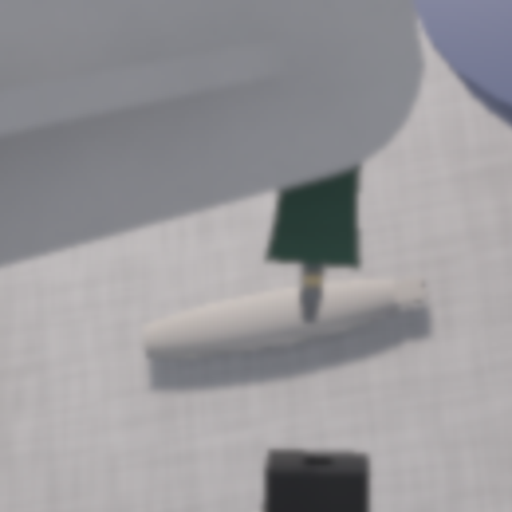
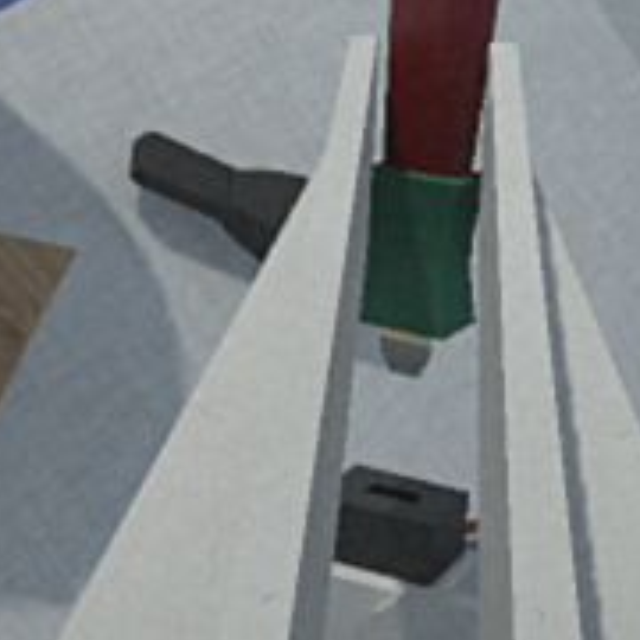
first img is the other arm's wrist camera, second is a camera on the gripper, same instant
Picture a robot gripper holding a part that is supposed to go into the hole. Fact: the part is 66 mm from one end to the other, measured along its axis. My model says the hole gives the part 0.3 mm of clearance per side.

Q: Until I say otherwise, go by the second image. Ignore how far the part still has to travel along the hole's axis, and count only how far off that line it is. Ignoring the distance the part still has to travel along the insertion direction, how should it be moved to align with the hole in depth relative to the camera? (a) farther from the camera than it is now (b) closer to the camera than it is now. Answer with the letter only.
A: a
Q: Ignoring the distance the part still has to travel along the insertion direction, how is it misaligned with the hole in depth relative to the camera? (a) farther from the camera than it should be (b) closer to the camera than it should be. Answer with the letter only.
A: b
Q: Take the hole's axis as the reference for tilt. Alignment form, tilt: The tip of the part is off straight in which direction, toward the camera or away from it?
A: The tip is off straight by 2° toward the camera.
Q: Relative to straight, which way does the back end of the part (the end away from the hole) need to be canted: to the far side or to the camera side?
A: Camera side
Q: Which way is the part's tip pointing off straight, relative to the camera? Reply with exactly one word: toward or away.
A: toward
